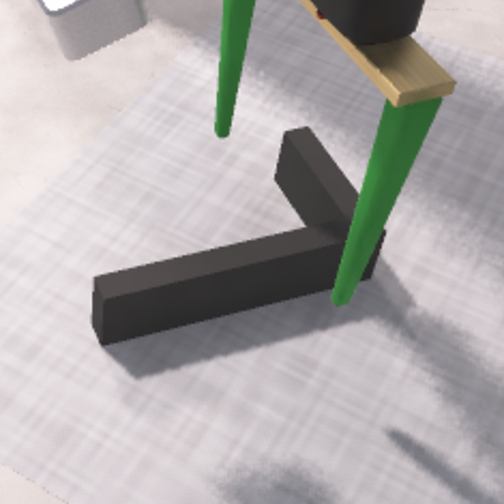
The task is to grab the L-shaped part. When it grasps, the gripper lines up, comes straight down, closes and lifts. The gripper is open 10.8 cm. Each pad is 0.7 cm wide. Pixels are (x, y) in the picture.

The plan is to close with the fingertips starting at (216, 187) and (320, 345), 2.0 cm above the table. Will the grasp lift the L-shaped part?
Yes.
